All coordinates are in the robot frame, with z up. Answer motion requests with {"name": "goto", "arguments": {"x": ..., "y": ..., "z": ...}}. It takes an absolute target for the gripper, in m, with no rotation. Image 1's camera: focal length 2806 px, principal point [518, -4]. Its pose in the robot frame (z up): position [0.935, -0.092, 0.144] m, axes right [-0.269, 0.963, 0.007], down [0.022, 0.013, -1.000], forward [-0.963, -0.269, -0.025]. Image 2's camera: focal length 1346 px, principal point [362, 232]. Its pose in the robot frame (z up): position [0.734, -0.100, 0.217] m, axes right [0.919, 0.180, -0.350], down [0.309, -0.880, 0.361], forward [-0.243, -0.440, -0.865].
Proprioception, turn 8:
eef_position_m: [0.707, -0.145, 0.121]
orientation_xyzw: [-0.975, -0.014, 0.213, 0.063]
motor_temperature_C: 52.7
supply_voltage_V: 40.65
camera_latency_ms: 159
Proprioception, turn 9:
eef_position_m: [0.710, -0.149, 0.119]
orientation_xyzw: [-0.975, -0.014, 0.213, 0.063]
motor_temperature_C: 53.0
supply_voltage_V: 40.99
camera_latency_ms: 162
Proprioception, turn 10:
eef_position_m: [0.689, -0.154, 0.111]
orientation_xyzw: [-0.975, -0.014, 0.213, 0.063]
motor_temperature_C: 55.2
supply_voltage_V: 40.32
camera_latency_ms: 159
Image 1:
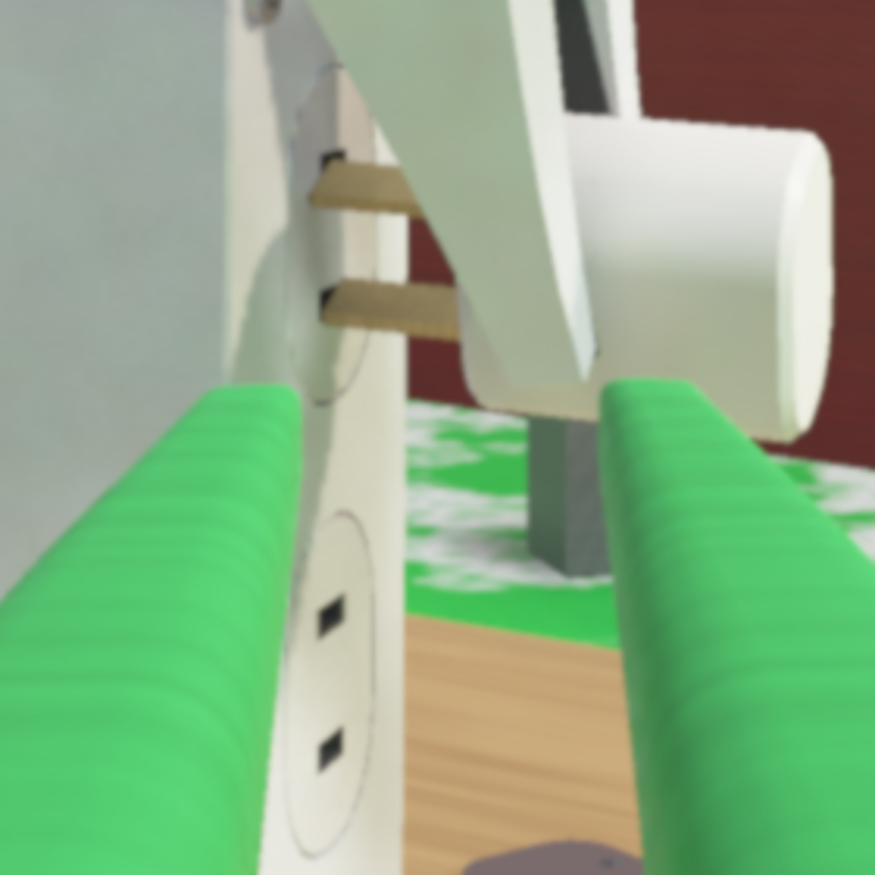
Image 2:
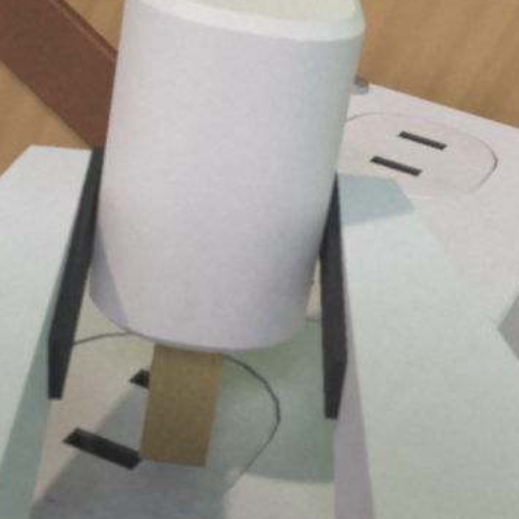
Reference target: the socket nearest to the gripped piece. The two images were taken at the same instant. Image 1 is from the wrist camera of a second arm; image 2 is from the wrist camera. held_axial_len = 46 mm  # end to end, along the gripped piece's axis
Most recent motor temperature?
55.2 C

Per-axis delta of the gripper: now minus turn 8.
[-0.018, -0.009, -0.010]
